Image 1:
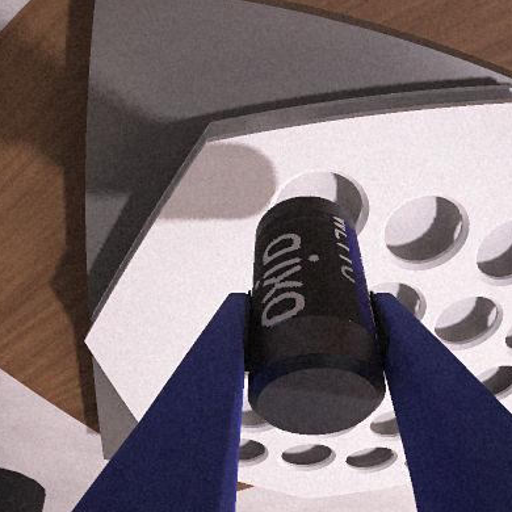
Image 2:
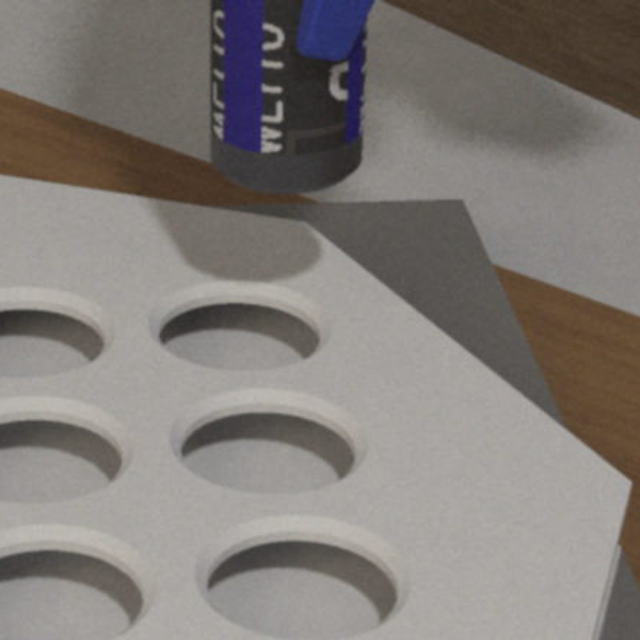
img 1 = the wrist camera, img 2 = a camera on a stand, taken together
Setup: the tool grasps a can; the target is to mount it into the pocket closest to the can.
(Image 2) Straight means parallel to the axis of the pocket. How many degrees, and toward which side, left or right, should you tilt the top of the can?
2.0 degrees, right
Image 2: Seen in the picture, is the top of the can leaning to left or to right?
left
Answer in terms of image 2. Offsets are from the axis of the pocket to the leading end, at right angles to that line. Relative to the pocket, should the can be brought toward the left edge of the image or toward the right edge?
It should be brought toward the left edge.
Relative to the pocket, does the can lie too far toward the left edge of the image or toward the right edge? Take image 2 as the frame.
It lies too far toward the right edge.
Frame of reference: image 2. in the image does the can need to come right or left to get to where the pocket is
left
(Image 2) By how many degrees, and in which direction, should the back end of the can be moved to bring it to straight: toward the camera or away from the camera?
1.9°, toward the camera
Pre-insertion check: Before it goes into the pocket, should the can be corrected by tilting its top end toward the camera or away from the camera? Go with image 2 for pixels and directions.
Its top end should be tilted 1.9° toward the camera.
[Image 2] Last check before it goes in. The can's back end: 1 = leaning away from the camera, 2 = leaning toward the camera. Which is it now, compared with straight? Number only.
1
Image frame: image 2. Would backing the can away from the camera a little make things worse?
Yes
